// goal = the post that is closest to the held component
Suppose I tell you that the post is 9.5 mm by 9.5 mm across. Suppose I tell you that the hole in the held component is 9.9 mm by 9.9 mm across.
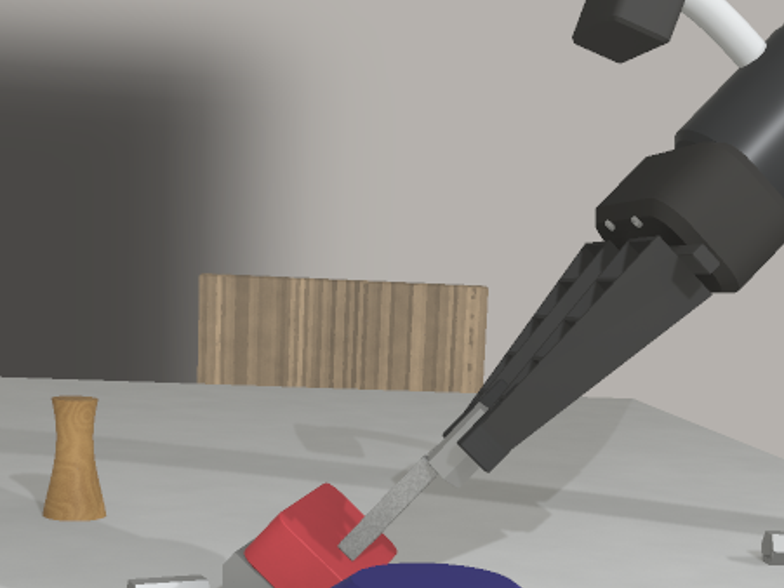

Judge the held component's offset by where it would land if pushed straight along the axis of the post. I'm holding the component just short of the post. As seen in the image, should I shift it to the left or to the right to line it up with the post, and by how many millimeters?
To the left, 5.8 mm
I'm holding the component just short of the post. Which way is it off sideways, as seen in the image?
Right.
